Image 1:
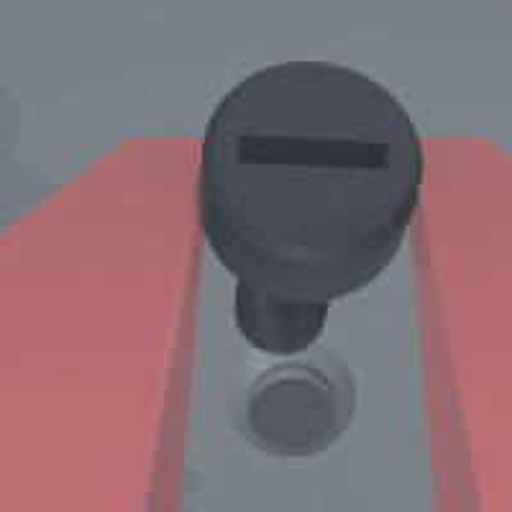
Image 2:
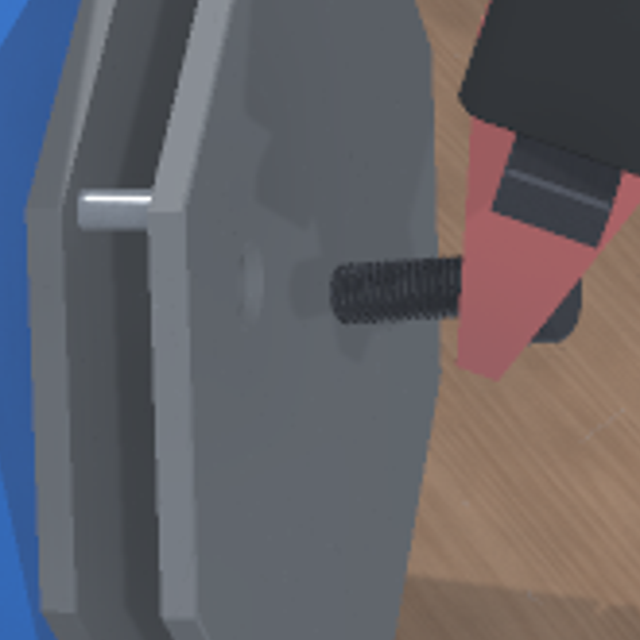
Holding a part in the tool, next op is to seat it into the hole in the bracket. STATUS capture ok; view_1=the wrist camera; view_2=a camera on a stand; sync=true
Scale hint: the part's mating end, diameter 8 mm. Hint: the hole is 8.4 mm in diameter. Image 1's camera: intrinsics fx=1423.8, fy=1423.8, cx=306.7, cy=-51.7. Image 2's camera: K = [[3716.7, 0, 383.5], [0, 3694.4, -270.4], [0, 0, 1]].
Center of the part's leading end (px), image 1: (279, 311)
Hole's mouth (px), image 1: (291, 395)
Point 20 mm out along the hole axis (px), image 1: (289, 274)
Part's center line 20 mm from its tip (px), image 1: (300, 214)
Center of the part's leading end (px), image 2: (342, 294)
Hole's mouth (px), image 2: (250, 286)
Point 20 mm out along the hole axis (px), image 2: (401, 290)
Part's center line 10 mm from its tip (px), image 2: (413, 289)
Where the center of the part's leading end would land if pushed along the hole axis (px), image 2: (253, 291)
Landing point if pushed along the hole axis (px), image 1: (281, 379)
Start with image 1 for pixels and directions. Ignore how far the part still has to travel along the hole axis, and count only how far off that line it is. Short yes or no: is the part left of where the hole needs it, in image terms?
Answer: Yes
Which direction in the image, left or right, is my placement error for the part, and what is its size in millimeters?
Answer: Left, 0.9 mm
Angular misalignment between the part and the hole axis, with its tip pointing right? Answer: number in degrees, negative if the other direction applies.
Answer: -5
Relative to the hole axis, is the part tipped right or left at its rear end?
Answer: Right
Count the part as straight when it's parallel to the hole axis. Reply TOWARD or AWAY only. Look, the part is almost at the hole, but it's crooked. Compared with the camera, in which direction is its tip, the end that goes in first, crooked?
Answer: AWAY
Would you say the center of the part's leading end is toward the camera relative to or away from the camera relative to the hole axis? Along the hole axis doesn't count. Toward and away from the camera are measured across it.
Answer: Away
